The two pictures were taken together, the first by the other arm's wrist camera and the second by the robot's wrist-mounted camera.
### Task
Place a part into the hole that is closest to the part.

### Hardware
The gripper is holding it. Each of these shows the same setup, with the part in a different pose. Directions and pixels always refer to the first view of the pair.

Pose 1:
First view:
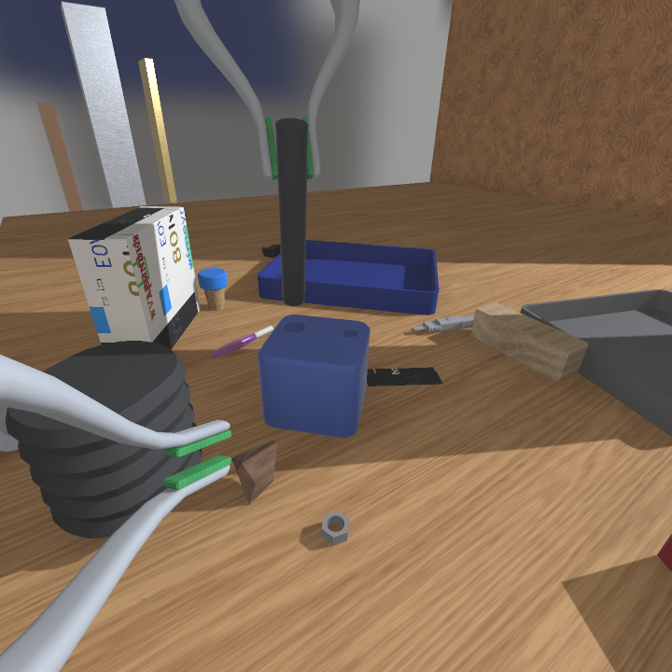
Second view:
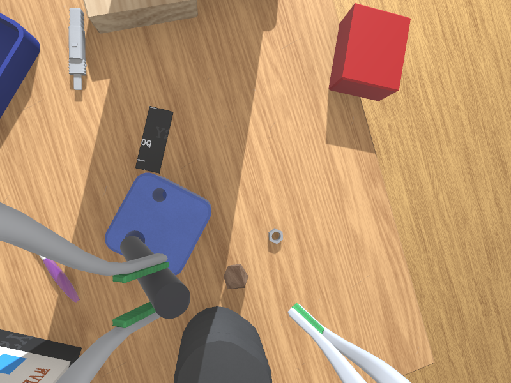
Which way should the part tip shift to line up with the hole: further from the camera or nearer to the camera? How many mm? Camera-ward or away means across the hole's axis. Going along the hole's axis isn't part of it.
2.3 mm further
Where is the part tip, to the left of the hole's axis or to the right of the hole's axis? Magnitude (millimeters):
0.0 mm
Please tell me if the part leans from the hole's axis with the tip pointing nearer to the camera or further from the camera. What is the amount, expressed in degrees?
22 deg further
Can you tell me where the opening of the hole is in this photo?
(294, 327)

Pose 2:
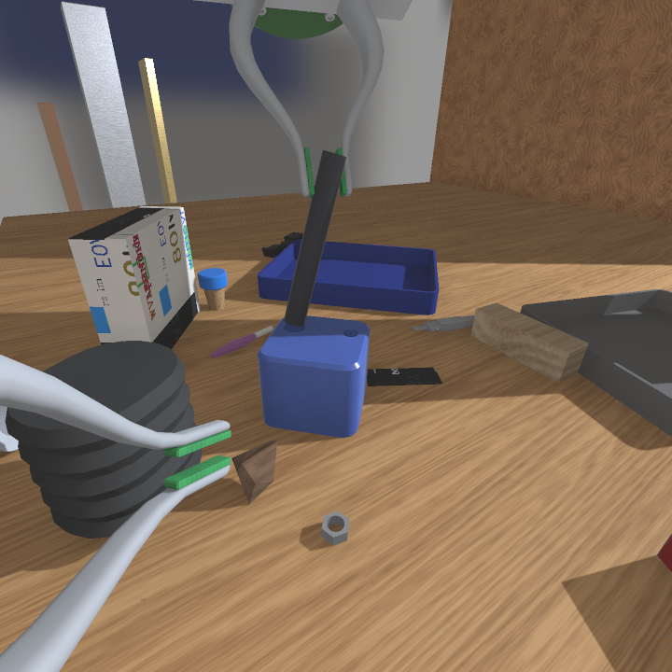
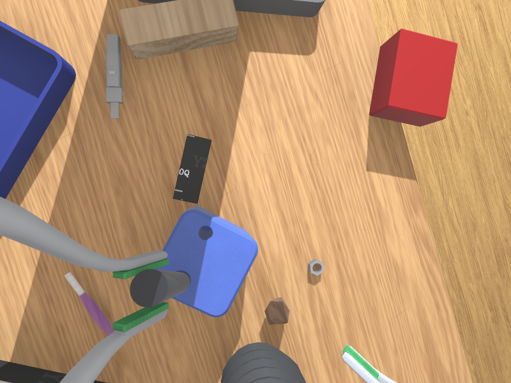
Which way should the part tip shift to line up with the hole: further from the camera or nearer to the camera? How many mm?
0.1 mm nearer
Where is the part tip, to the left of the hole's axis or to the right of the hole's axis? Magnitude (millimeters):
0.2 mm left
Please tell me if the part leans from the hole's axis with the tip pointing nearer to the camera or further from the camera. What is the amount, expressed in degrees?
4 deg nearer
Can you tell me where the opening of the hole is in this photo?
(294, 327)

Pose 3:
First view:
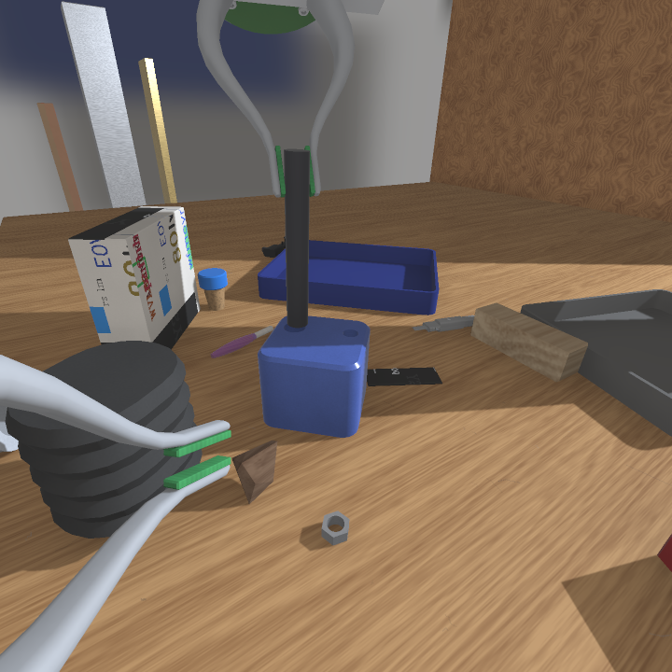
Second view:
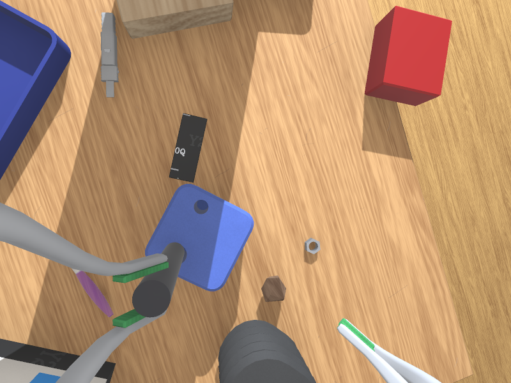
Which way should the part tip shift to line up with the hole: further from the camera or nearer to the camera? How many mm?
1.1 mm nearer
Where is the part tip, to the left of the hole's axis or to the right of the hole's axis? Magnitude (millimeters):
1.5 mm right
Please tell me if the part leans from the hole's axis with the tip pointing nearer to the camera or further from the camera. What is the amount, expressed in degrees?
2 deg further
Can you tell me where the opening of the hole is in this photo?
(294, 327)
